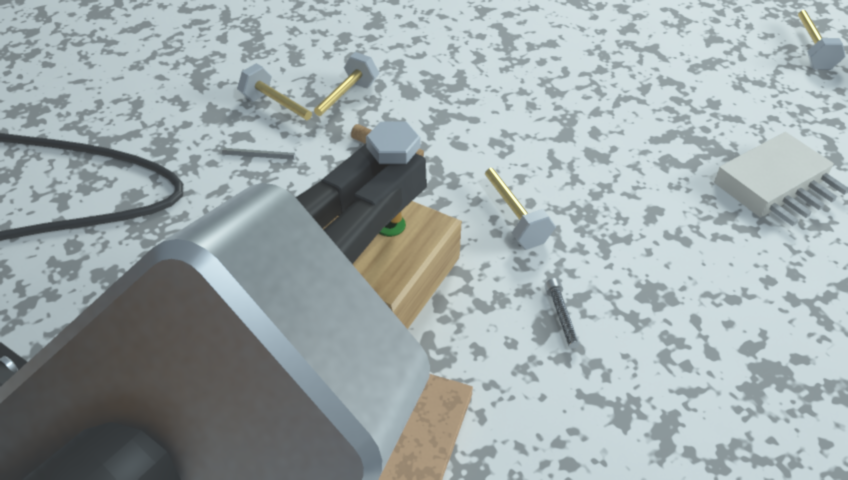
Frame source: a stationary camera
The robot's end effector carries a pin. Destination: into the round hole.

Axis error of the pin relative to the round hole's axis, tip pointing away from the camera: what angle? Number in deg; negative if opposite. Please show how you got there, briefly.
If it were straight, the pin would be seen about 45° from end-on
It's seen about 43° from end-on
Its back end leans 45 - 43 = 2° closer to the camera, so its tip points farther from the camera
Final answer: +2

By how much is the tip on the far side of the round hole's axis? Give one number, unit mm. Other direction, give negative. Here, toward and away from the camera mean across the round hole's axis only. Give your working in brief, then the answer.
Tip at (395, 218), round hole at (389, 223)
Gap along the axis ≈ 4.2 mm
Pushed straight in, it lands at (395, 226)
Its miss has a component of 3.5 px closer to the camera
Scale that way ≈ 2.01 px/mm
Offset = 3.5 / 2.01 = 1.7 mm
Final answer: -1.7

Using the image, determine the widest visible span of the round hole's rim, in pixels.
14

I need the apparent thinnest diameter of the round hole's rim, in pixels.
10

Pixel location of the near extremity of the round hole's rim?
(389, 228)

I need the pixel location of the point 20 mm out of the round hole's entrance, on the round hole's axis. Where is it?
(388, 182)

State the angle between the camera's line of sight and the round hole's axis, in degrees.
44

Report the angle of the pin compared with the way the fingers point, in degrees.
87

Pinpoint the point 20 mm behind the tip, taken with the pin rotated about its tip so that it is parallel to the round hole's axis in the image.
(394, 176)

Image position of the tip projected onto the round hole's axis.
(389, 214)
